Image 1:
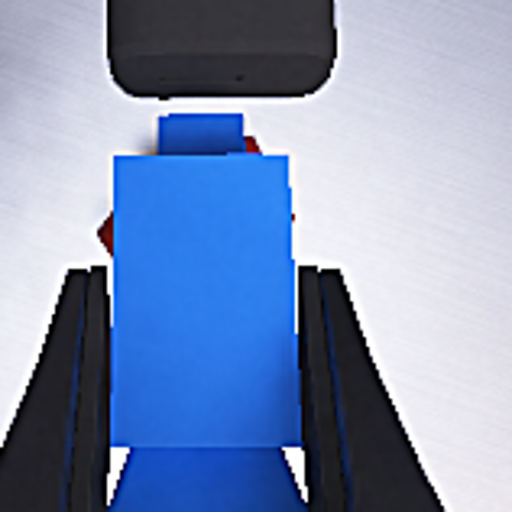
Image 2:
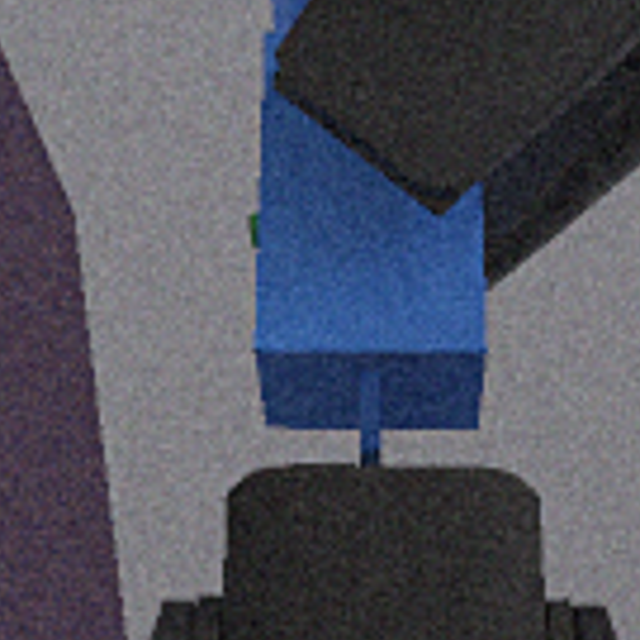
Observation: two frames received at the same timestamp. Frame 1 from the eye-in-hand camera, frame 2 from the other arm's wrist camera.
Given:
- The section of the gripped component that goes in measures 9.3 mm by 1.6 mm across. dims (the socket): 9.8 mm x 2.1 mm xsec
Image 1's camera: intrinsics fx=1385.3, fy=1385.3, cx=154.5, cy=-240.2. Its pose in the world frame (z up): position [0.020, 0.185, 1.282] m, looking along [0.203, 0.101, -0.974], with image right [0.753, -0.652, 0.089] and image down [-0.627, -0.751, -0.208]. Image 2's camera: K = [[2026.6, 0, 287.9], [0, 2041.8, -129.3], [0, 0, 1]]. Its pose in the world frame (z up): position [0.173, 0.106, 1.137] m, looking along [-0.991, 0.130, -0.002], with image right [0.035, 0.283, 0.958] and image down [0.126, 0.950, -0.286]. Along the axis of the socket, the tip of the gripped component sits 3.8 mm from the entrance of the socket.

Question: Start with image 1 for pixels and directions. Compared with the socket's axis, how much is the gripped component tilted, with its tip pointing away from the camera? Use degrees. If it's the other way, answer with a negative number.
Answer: 0
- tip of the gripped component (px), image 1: [200, 115]
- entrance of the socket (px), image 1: [200, 79]
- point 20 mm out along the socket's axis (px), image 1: [203, 275]
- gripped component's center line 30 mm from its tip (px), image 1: [205, 427]
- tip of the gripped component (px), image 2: [371, 468]
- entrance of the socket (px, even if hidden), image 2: [371, 521]
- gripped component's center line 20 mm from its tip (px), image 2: [370, 215]
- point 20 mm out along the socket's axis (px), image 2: [370, 261]
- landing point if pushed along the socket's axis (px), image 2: [371, 521]
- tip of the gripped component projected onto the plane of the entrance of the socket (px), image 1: [200, 79]
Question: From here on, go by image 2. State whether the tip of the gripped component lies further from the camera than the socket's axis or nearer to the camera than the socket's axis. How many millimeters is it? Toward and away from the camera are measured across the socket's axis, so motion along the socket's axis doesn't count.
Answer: 0.0 mm
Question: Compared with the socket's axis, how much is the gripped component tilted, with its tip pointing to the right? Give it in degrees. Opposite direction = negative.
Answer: 0
